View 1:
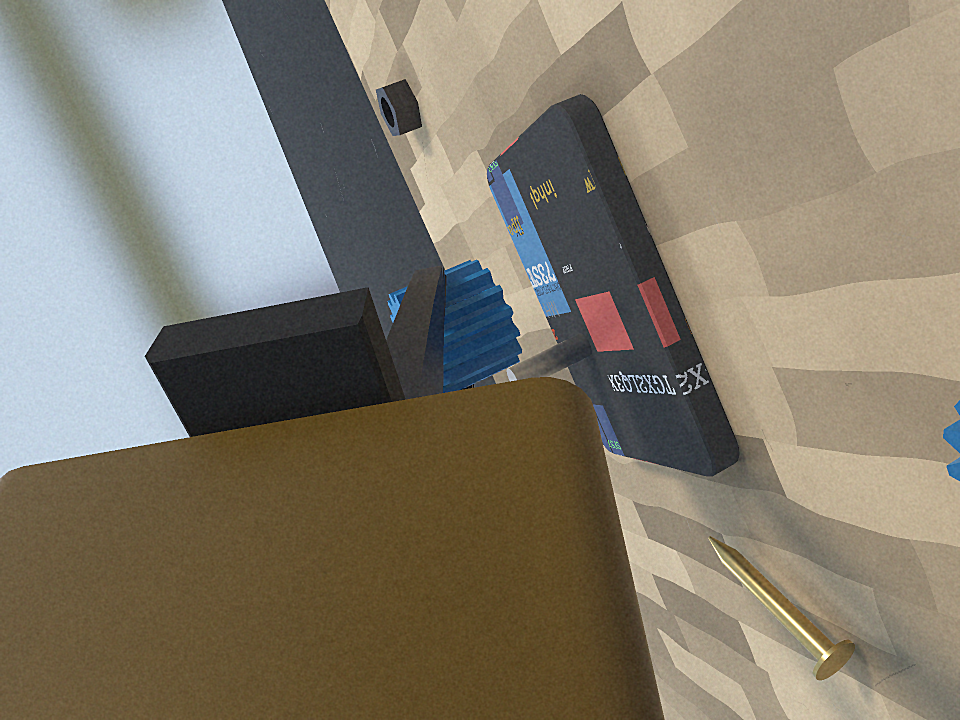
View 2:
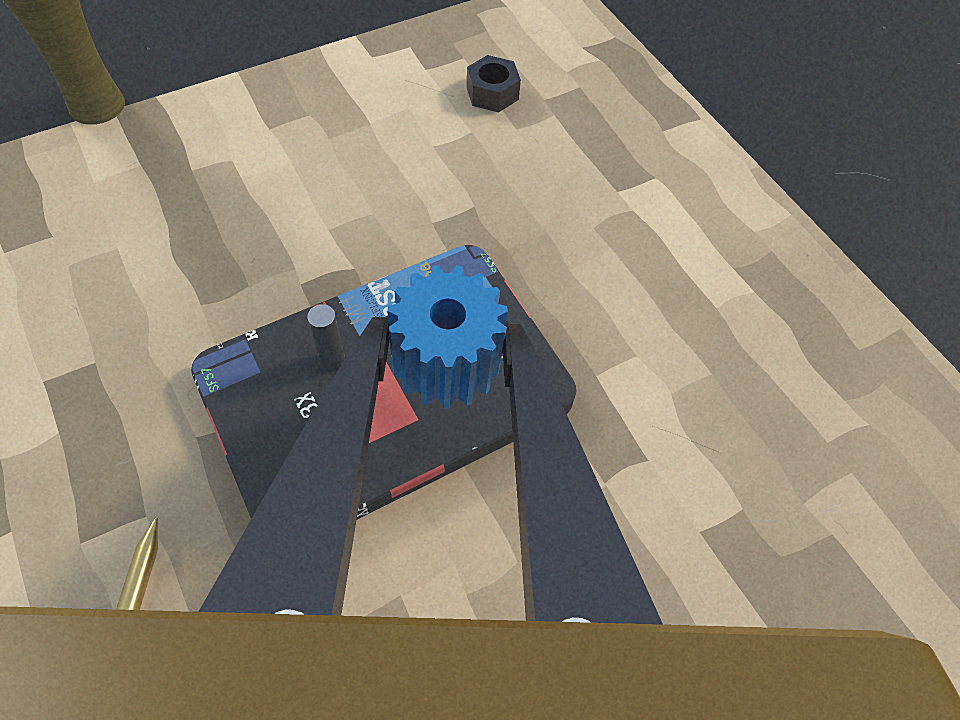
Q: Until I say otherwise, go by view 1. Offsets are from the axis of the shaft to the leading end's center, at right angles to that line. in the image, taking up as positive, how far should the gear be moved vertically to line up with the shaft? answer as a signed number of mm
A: -19 mm

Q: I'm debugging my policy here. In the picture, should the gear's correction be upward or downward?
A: Downward

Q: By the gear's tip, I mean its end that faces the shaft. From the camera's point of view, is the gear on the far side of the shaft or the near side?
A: The near side

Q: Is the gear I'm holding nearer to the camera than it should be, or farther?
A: It's nearer than it should be.
